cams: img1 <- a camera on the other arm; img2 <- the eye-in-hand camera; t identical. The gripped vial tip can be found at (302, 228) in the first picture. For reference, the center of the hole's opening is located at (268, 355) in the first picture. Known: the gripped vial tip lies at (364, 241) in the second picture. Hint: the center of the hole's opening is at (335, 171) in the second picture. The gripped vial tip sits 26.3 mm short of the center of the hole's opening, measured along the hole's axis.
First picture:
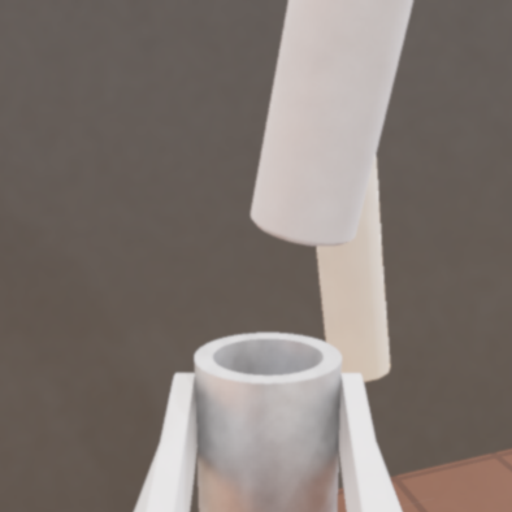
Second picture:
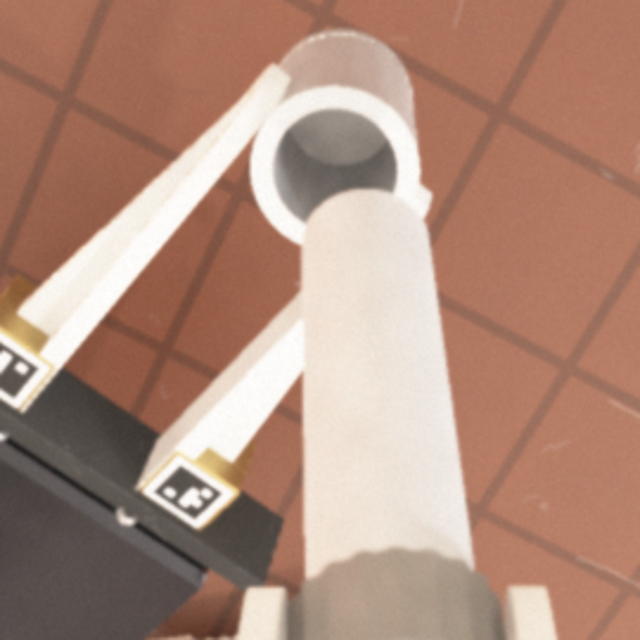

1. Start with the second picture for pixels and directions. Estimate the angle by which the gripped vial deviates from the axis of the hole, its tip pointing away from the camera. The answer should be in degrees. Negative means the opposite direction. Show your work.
Tip at (364, 241)
50 mm back along its center line: (379, 439)
If it were straight, that would be at (361, 369)
The difference has a component of 73.1 px further from the camera
At about 6.64 px/mm, that's 73.1 / 6.64 = 11.0 mm
Its rear end leans asin(11.0 / 50) = 13° that way, so its tip points nearer to the camera
Answer: -13

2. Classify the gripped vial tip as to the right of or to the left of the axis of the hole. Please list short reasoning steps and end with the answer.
Tip at (364, 241), hole at (335, 171)
Gap along the axis ≈ 26.3 mm
Pushed straight in, it lands at (366, 192)
Its miss has a component of 32.0 px to the right
Scale that way ≈ 5.53 px/mm
Offset = 32.0 / 5.53 = 5.8 mm
Answer: right

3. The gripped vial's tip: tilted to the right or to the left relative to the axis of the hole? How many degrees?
4° left

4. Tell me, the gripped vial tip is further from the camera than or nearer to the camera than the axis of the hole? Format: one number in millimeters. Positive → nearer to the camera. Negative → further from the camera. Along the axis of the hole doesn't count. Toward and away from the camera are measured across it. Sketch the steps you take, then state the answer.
The second picture: tip at (364, 241), hole at (335, 171)
The first picture: tip at (302, 228), hole at (268, 355)
Let g be the gap along the axis, d the offset away from the second picture's camera, and s the offset to the right in the second picture
s ≈ 5.8 mm
In the second picture it looks 10.7 mm out along the axis: 0.29 g + 0.96 d - 0.04 s = 10.7
In the first picture it looks 25.0 mm out along the axis: 0.94 g - 0.27 d + 0.2 s = 25.0
Solving: g = 26.3 mm, d = 3.4 mm
Answer: -3.4
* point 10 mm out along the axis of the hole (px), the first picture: (268, 309)
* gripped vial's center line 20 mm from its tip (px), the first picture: (323, 126)
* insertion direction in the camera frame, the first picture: [0.00, 0.96, 0.29]
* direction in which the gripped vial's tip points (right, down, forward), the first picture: [-0.18, 0.89, 0.42]
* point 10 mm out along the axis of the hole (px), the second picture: (333, 188)
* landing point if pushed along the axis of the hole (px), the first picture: (300, 354)

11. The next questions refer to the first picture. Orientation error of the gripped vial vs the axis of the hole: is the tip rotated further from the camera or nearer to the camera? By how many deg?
8° further

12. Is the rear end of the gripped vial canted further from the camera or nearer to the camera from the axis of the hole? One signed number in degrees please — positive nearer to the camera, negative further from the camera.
+8
